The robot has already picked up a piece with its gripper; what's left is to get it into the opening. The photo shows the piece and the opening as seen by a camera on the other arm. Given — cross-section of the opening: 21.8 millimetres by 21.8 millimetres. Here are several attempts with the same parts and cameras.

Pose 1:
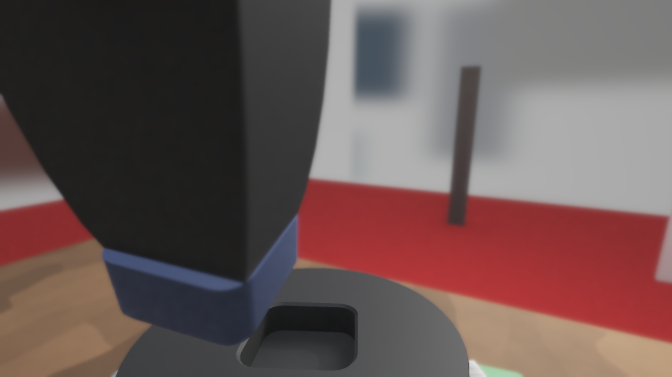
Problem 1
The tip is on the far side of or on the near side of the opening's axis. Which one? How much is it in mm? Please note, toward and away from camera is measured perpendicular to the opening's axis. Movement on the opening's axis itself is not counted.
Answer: Near side, 10.8 mm

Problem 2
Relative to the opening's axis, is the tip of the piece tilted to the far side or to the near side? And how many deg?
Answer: Far side, 20°

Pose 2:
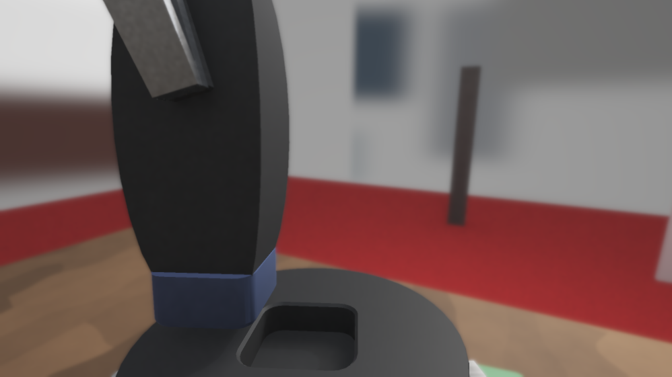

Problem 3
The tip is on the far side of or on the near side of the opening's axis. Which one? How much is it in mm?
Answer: Far side, 8.2 mm

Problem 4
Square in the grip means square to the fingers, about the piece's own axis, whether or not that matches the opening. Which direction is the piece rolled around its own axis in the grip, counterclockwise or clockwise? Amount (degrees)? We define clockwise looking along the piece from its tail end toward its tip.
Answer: 0°

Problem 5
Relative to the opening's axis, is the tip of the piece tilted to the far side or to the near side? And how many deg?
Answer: 0°

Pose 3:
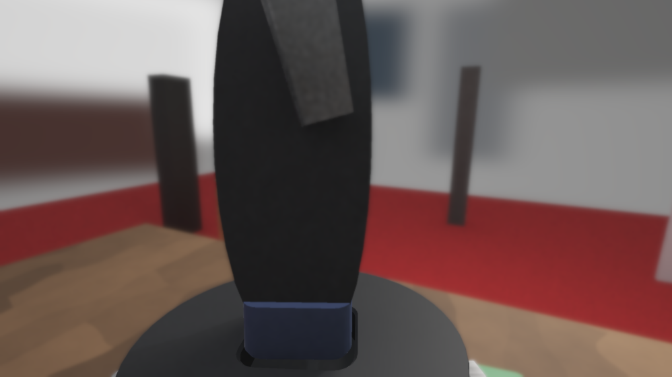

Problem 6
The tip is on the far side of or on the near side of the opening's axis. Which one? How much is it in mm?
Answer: Far side, 0.4 mm

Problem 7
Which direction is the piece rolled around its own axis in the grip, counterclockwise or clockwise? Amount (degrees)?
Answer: Clockwise, 15°

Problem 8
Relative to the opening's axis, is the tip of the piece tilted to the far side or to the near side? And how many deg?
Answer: 0°

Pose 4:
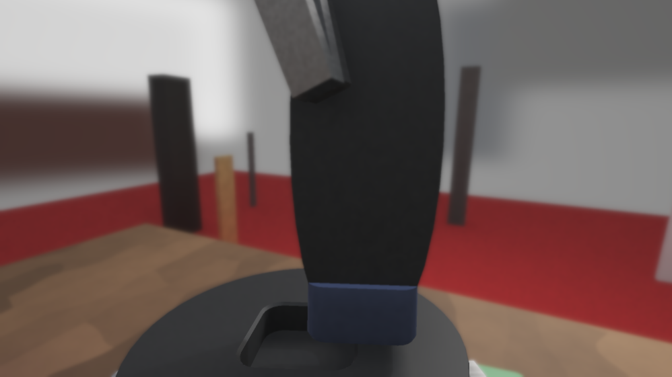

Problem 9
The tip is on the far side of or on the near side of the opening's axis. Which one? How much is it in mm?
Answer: Near side, 1.1 mm

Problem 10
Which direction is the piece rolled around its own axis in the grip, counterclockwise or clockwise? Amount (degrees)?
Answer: Counterclockwise, 30°

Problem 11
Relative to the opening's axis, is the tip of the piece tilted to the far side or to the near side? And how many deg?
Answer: Near side, 4°

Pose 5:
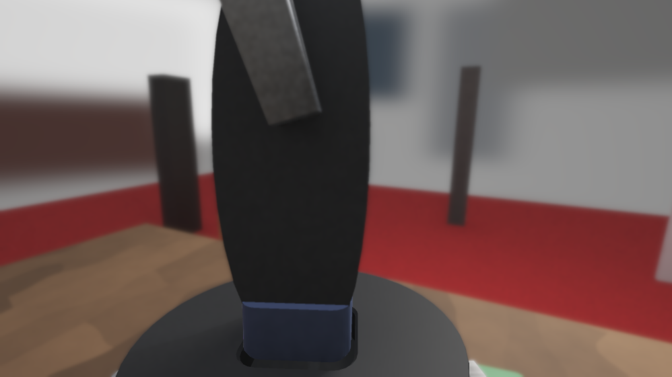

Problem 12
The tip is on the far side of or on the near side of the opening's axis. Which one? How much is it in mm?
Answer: 0.0 mm

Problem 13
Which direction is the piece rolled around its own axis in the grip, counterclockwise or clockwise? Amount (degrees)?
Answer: 0°

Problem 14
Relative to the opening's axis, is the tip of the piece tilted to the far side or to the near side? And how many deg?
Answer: 0°

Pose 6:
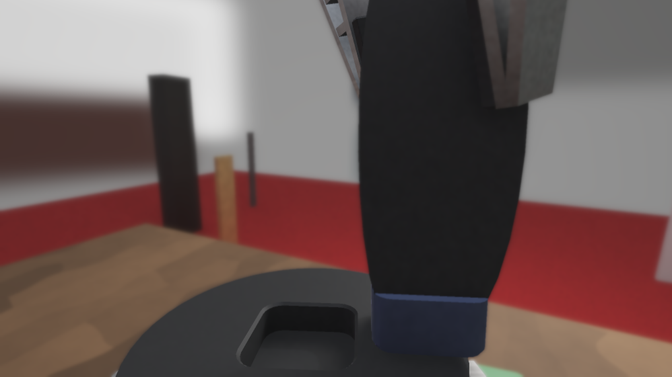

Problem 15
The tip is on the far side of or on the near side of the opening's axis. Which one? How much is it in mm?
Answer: Near side, 0.2 mm

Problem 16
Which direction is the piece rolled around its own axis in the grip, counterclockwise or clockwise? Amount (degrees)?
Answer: Clockwise, 30°

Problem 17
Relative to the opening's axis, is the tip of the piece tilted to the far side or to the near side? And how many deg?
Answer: Near side, 1°

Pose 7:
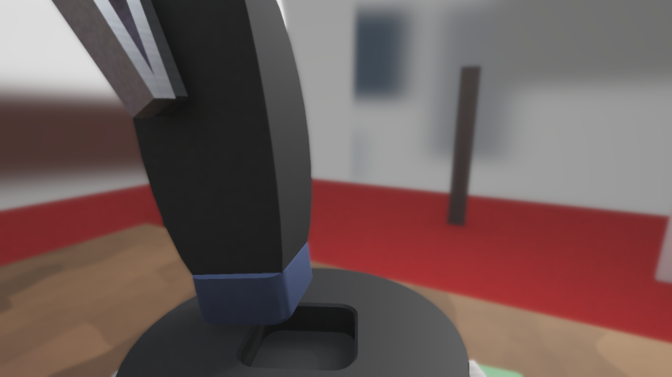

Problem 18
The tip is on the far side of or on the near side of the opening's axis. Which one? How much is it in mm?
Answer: Far side, 8.2 mm

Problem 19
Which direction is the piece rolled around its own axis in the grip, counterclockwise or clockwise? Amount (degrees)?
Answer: Counterclockwise, 19°

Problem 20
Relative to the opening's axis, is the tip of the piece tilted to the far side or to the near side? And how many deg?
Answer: Far side, 1°

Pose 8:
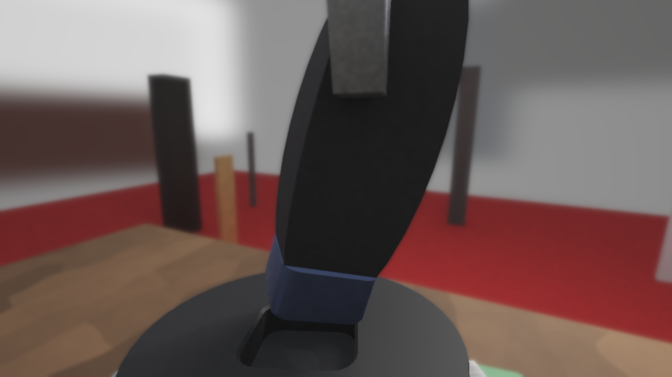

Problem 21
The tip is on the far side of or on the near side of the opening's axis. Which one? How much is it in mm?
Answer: Far side, 5.0 mm

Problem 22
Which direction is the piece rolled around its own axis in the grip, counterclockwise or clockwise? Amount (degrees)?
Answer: Counterclockwise, 31°

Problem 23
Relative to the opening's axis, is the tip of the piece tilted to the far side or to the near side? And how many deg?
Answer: Far side, 3°
